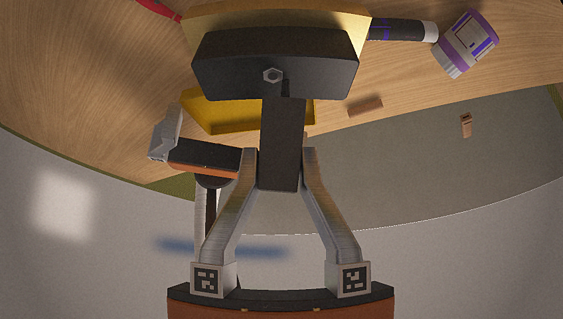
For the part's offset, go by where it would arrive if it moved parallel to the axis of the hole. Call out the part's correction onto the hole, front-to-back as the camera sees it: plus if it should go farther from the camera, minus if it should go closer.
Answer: -3.1 mm

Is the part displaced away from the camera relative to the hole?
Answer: Yes

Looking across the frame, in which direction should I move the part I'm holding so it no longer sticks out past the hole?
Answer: To the left.

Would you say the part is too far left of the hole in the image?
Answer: No

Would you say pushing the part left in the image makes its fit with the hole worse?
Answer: No

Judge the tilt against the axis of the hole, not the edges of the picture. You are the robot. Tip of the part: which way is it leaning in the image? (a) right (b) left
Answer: a

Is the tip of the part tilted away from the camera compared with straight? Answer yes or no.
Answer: no

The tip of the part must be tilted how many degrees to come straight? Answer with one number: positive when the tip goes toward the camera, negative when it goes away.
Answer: -12°

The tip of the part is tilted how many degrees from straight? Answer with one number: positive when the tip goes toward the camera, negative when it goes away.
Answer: +12°
